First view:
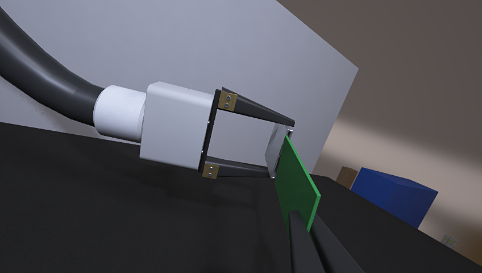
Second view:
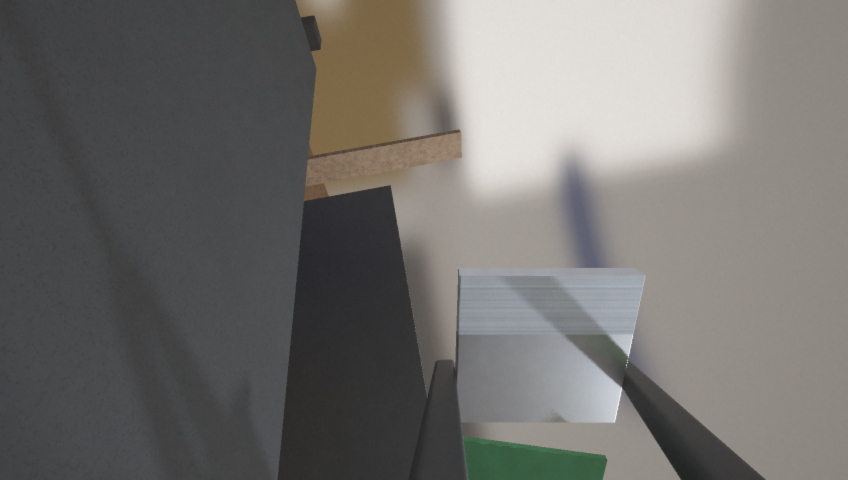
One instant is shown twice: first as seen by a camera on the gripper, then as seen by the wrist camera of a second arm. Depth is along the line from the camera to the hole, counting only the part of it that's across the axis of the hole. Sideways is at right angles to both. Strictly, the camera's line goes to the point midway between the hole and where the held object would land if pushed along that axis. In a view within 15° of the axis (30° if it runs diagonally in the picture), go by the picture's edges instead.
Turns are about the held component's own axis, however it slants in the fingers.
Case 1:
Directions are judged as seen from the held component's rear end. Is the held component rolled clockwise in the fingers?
yes
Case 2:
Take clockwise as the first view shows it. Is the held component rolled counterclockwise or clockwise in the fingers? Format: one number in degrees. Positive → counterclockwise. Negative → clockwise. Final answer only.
-7
